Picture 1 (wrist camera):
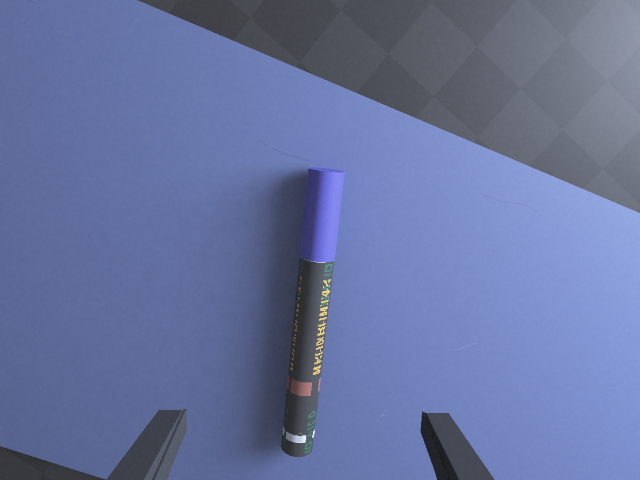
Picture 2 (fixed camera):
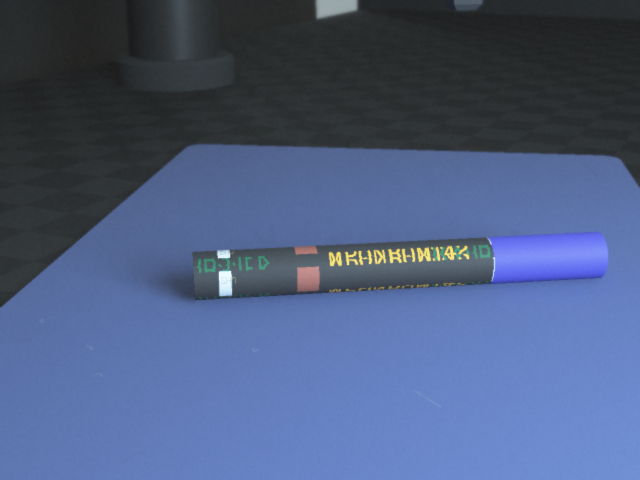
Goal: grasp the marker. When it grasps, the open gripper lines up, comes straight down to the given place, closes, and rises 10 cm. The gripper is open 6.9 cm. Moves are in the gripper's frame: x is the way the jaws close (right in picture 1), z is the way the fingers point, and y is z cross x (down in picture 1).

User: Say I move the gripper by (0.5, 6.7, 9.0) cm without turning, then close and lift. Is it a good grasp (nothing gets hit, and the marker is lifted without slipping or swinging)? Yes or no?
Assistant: Yes

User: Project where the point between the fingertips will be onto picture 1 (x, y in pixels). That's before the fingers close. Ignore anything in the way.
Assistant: (314, 431)

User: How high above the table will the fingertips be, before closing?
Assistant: 0.6 cm

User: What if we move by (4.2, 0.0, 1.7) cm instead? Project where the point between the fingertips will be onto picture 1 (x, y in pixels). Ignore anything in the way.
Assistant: (430, 390)

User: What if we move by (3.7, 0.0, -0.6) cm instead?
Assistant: (433, 434)

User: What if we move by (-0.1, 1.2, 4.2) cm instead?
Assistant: (302, 384)

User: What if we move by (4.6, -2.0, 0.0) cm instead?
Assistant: (467, 358)

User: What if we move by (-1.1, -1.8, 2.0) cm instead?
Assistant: (272, 334)

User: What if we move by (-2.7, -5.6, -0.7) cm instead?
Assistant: (200, 239)

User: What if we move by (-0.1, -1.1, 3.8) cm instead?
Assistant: (302, 331)
